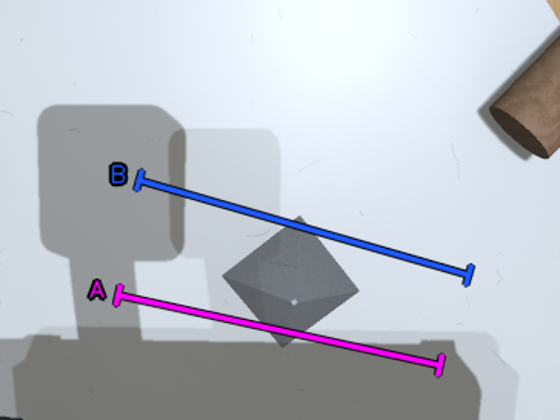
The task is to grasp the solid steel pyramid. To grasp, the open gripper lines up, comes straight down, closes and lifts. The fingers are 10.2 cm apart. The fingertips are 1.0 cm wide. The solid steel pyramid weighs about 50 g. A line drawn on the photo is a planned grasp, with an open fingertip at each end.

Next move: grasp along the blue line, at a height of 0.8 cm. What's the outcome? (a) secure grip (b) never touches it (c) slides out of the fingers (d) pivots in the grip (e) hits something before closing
b
